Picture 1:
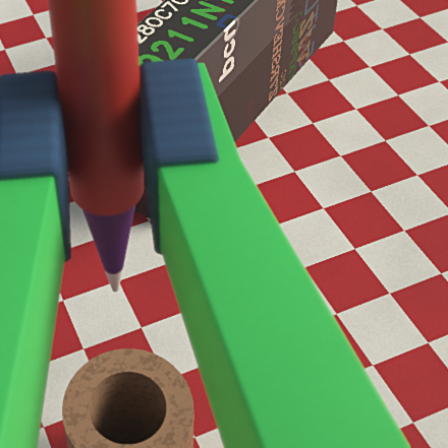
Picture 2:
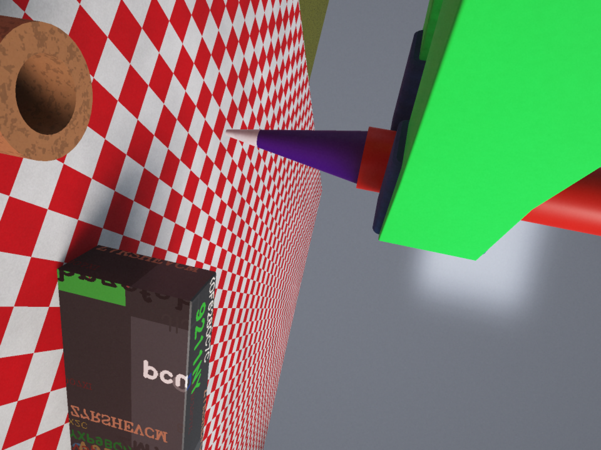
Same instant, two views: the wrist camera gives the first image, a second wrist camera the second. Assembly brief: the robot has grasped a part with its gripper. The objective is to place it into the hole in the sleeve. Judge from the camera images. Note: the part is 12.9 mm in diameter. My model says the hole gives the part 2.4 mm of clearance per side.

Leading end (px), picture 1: (115, 289)
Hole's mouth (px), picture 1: (127, 406)
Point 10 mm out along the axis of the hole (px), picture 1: (125, 383)
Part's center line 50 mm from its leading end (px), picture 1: (100, 102)
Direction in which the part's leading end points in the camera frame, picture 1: [0.07, 0.76, 0.65]
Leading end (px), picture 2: (226, 132)
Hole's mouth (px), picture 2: (48, 95)
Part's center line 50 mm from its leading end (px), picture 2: (461, 176)
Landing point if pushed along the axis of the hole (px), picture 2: (54, 101)
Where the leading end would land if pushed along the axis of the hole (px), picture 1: (124, 398)
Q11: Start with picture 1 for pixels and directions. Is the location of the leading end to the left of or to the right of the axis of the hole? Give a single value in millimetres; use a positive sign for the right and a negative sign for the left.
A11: -0.5
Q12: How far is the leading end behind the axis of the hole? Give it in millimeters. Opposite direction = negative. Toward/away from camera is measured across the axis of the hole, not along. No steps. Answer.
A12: +2.2
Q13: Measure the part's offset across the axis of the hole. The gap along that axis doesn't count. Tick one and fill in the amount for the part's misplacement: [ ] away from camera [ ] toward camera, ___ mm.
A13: Away from camera, 2.2 mm
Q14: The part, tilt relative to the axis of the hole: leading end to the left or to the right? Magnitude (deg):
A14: 0°
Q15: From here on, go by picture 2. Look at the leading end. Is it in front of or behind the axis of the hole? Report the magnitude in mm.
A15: Behind, 2.0 mm
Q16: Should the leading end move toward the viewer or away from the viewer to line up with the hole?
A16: Toward
